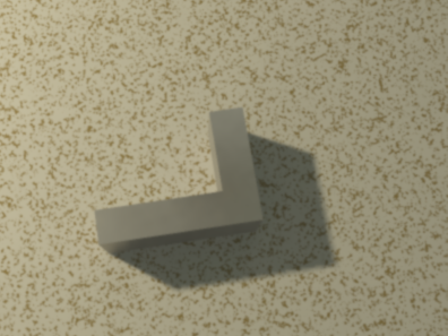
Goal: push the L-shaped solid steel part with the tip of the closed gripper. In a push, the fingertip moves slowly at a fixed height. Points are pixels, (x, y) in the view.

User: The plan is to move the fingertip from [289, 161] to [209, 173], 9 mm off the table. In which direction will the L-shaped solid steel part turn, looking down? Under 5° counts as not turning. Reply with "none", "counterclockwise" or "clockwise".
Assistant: counterclockwise

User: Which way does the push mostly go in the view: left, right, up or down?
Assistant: left
